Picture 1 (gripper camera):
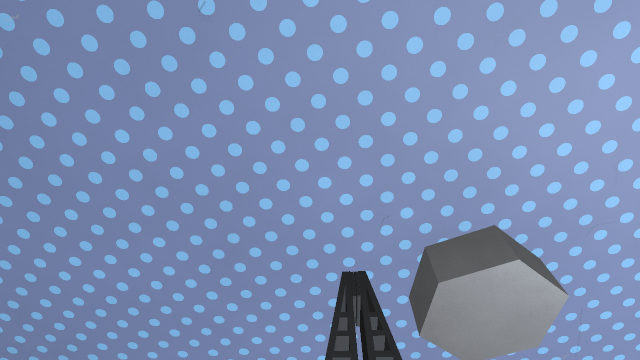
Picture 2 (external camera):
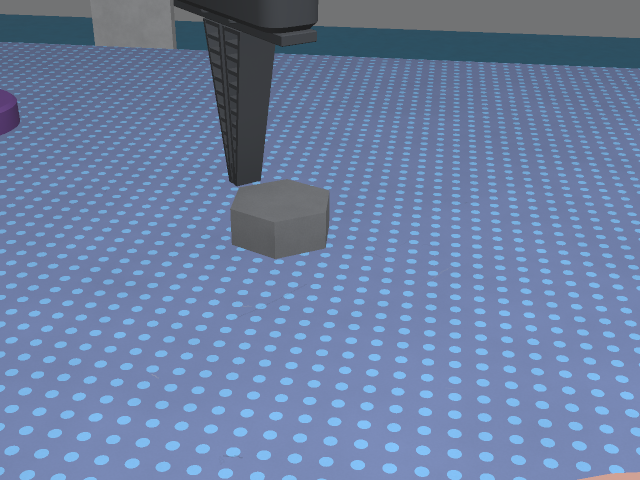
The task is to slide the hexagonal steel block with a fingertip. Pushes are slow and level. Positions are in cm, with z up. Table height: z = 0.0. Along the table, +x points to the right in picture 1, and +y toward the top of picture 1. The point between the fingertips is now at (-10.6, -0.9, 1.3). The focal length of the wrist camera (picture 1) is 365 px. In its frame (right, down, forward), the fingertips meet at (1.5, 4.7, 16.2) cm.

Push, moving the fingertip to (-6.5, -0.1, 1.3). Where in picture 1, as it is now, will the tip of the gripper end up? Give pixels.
(450, 273)

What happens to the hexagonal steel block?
It slides, and turns clockwise by about 10° (seen from above).

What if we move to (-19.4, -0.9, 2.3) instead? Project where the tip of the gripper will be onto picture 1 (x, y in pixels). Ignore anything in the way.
(147, 303)
